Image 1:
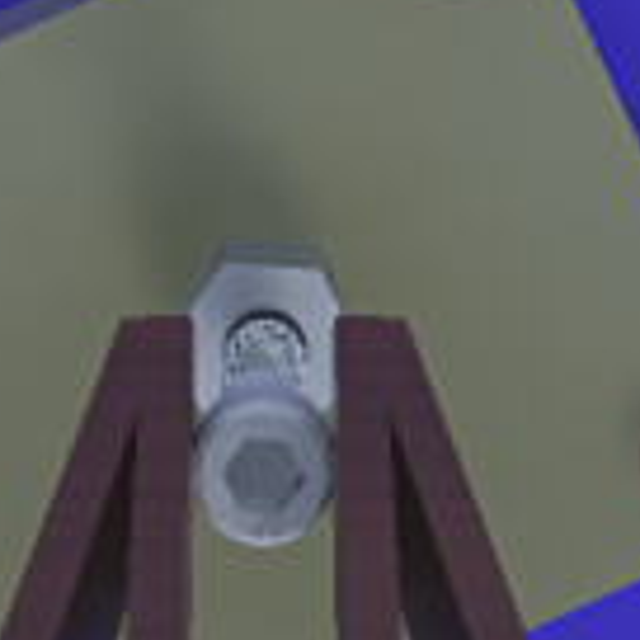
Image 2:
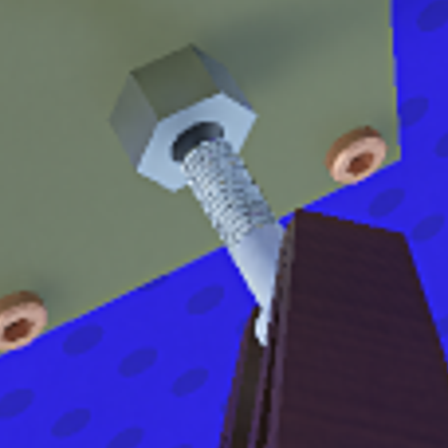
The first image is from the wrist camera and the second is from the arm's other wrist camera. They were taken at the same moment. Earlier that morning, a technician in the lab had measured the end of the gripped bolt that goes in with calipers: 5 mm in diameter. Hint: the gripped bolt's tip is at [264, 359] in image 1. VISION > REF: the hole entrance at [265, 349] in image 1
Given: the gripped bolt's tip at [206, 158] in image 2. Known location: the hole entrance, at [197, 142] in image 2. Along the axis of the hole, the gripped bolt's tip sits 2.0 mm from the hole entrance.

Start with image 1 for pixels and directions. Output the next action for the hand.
It's lined up and straight, so push it straight in.
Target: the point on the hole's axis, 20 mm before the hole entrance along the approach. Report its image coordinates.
[265, 452]
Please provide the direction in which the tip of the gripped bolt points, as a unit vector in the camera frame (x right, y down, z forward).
[0.00, -0.01, 1.00]
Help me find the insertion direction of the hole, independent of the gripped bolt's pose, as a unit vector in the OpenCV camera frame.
[0.00, -0.01, 1.00]
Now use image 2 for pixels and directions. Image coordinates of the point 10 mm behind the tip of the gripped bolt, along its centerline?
[256, 241]
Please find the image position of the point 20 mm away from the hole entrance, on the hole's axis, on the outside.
[299, 314]
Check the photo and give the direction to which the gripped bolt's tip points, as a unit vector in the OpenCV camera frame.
[-0.47, -0.56, 0.68]
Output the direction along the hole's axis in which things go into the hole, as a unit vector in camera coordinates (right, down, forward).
[-0.47, -0.57, 0.68]
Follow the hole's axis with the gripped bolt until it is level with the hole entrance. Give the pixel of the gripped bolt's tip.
[197, 142]
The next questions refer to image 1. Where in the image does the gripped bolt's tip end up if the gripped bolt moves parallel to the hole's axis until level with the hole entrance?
[264, 349]
